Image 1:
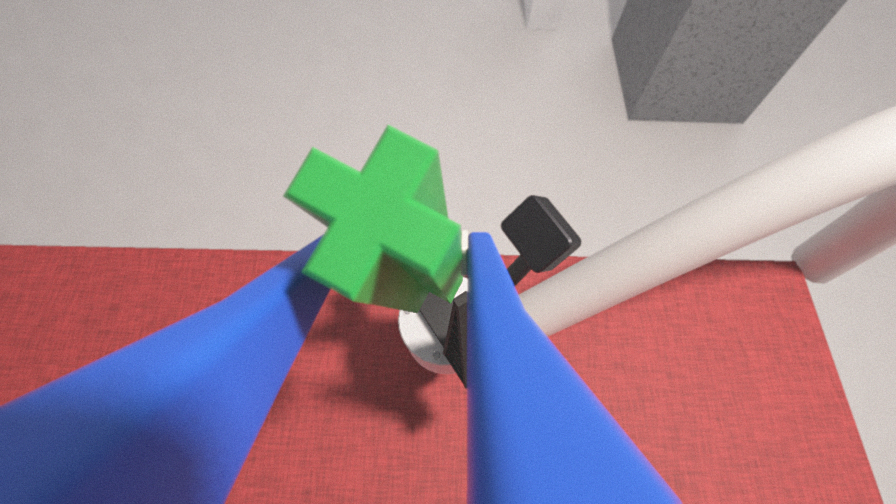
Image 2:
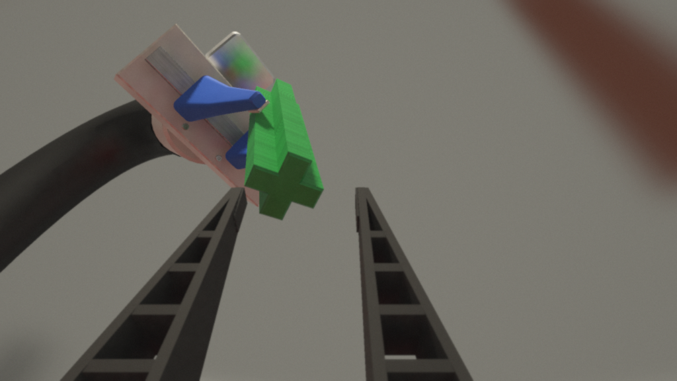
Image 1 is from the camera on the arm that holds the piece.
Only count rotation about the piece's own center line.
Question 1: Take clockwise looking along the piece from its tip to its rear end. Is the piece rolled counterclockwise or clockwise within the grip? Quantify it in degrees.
27.7 degrees counterclockwise
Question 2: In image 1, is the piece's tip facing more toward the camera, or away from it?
away
